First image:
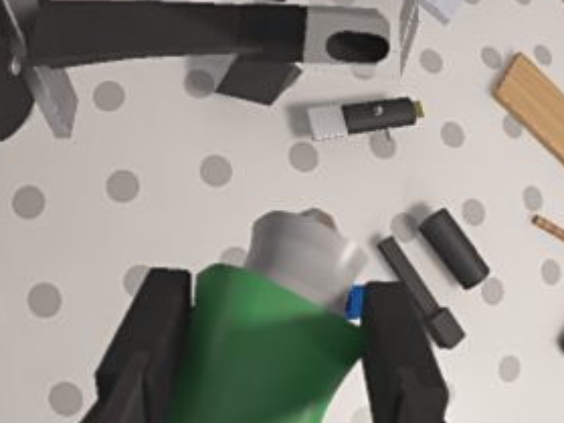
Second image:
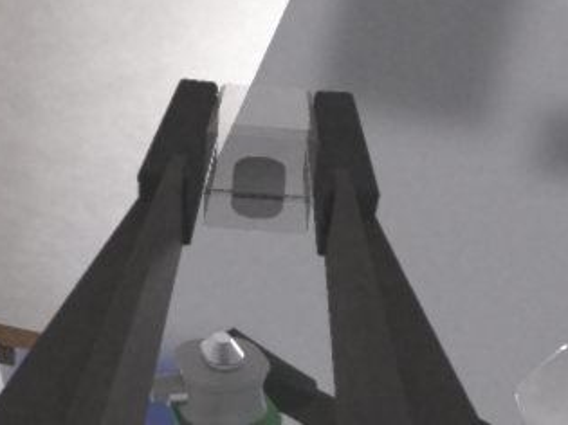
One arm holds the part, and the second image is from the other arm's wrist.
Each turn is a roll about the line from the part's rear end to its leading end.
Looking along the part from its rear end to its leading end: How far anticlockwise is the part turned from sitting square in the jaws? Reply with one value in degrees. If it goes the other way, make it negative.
-23
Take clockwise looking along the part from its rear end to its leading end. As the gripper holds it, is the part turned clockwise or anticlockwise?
Clockwise
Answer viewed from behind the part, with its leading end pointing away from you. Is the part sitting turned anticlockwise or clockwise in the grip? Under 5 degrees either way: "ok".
Clockwise
